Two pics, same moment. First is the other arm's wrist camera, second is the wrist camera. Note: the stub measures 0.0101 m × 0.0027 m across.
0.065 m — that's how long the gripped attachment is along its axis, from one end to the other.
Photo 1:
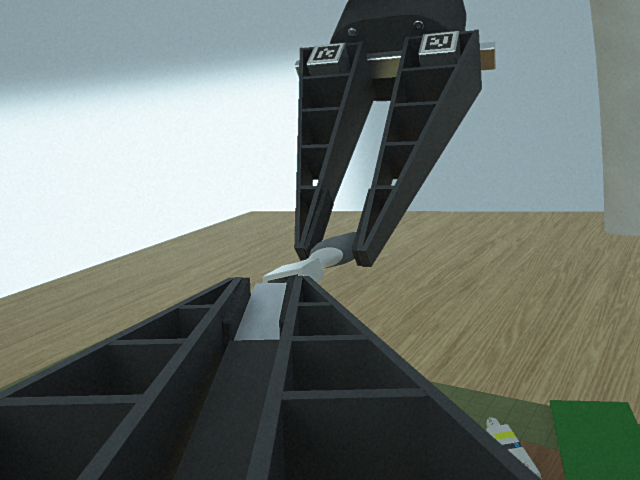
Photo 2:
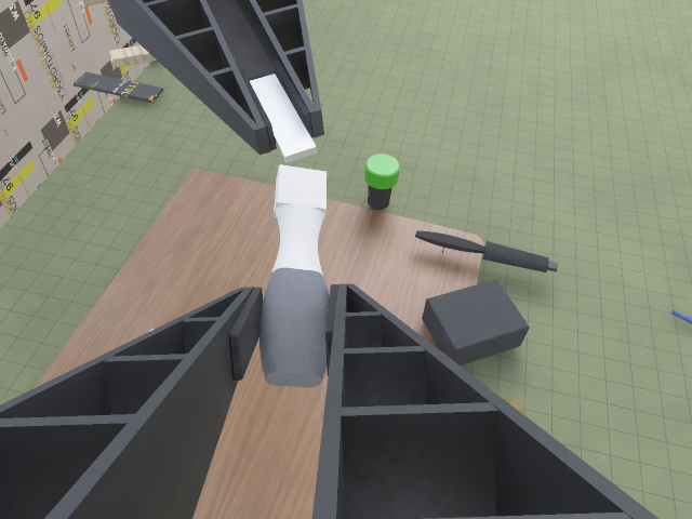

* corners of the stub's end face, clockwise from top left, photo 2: (284, 156), (316, 146), (317, 153), (286, 163)
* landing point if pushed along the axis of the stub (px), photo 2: (293, 160)
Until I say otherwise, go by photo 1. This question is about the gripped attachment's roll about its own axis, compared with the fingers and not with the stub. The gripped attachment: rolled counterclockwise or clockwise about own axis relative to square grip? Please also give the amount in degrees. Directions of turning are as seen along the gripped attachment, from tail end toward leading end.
15° clockwise
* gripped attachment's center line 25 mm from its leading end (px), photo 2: (298, 242)
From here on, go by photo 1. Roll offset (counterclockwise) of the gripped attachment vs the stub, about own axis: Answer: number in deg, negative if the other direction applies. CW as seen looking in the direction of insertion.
-16
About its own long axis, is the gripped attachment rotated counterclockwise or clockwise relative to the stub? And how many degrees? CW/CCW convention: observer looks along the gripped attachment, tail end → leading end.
16° clockwise
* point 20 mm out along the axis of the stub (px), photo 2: (324, 198)
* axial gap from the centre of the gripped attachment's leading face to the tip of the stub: 7.3 mm
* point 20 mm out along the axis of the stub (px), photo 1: (278, 268)
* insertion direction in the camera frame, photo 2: [-0.38, -0.72, 0.58]
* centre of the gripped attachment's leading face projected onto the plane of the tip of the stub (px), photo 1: (282, 290)
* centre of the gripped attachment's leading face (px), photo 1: (283, 282)
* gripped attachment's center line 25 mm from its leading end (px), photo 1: (314, 264)
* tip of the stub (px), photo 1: (273, 287)
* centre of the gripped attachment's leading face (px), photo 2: (301, 175)
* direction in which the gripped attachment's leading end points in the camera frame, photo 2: [-0.03, -0.81, 0.58]
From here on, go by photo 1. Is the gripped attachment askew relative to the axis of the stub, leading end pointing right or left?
left
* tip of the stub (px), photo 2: (301, 154)
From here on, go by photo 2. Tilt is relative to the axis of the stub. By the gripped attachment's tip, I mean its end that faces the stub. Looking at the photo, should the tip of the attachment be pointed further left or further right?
It should be pointed further left.
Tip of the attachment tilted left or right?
Right
